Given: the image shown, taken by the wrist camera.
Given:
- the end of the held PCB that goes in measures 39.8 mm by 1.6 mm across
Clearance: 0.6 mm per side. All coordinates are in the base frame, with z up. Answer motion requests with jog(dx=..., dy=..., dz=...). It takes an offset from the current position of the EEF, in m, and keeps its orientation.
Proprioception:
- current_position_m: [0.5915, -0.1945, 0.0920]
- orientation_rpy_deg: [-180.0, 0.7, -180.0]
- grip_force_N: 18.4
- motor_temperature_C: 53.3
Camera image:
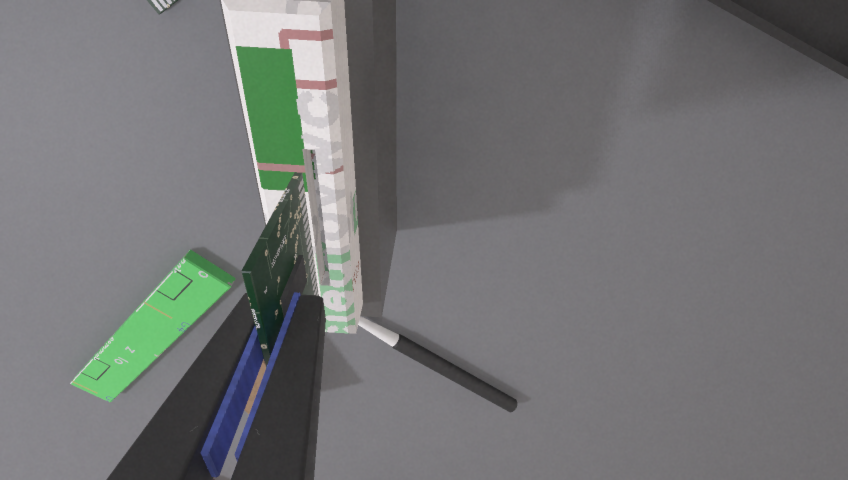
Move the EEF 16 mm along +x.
jog(dx=0.0160, dy=0.0000, dz=0.0000)

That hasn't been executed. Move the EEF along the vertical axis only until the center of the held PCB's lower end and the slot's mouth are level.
jog(dx=0.0000, dy=0.0000, dz=-0.0093)

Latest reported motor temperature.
53.3 C
